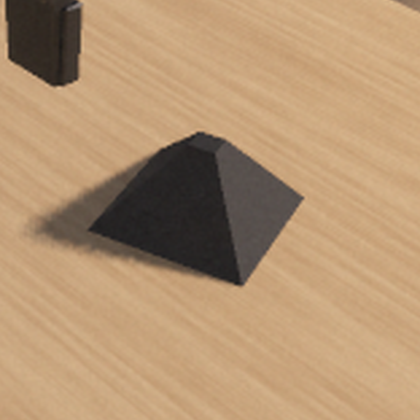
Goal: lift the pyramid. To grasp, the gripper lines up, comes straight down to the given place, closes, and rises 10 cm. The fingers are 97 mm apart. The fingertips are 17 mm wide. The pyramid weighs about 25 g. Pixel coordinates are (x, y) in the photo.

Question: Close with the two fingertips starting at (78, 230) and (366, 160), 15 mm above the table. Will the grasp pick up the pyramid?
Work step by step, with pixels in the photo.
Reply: Way in: clear.
The fingers overlap it by 11 mm from their tips.
They meet a corner or a slope.
That's too steep for friction to hold.
Answer: No.
